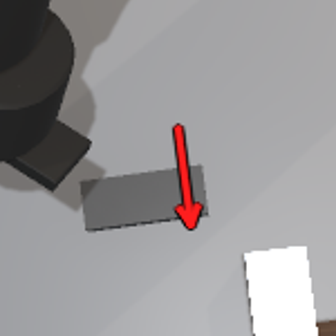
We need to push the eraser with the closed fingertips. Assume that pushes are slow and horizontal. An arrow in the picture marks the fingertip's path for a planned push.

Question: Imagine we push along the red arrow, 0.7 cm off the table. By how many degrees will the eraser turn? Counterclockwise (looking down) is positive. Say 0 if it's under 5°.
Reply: -42
